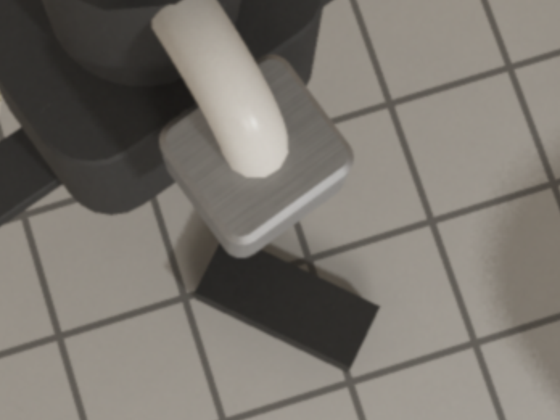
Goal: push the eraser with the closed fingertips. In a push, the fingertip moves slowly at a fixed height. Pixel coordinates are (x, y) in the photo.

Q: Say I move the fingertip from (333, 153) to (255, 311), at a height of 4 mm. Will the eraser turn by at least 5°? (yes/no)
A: yes

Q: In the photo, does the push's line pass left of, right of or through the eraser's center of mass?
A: Left of it

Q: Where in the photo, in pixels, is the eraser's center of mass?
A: (286, 302)

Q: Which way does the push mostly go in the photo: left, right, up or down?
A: down
